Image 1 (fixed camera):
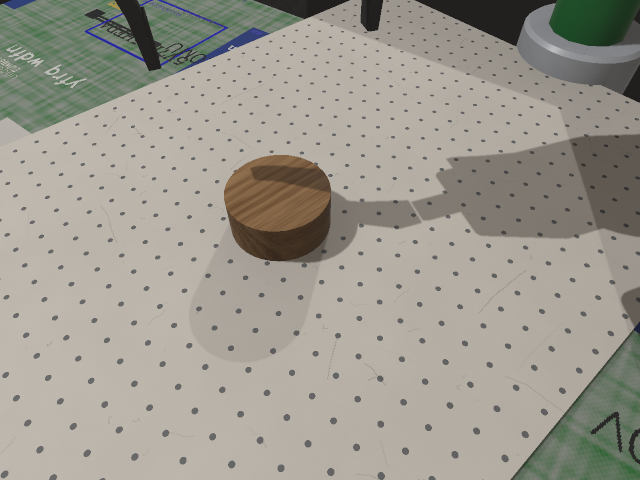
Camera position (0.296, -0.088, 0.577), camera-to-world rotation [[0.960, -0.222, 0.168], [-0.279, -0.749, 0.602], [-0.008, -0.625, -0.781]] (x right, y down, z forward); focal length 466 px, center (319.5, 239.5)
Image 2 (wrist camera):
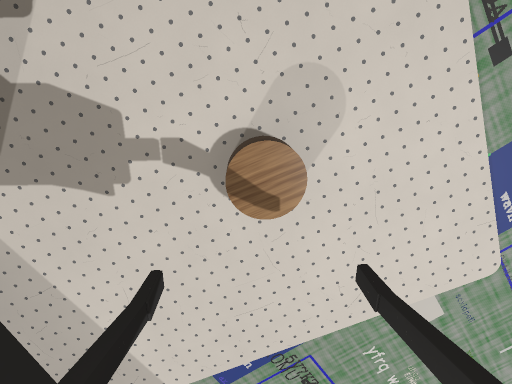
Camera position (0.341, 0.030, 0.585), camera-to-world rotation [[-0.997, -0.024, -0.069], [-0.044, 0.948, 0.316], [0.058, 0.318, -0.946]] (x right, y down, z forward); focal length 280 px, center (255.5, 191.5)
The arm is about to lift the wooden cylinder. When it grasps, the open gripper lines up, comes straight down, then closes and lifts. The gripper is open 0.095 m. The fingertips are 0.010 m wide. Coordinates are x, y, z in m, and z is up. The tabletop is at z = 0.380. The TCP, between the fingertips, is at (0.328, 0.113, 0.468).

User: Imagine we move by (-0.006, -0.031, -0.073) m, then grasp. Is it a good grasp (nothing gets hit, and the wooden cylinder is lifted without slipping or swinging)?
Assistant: Yes

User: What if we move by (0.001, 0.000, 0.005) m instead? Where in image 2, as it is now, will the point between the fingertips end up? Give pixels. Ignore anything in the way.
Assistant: (259, 281)
